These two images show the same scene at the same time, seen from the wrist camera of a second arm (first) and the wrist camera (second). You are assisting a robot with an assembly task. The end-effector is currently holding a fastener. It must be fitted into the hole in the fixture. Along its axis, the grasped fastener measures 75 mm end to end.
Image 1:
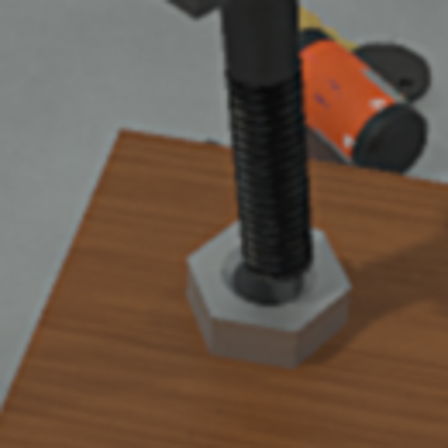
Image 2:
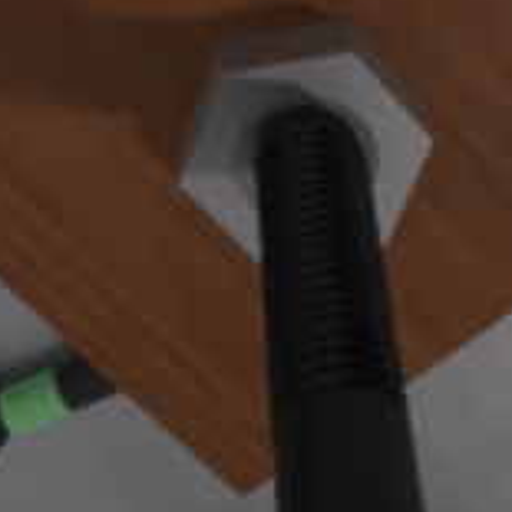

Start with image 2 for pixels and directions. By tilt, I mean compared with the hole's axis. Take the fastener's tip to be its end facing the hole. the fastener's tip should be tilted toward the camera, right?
no

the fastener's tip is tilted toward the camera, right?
yes

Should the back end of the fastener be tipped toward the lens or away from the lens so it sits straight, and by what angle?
Toward the lens, 9.1°

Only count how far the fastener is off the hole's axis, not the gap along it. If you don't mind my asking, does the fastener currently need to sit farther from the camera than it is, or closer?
farther

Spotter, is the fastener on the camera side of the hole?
Yes
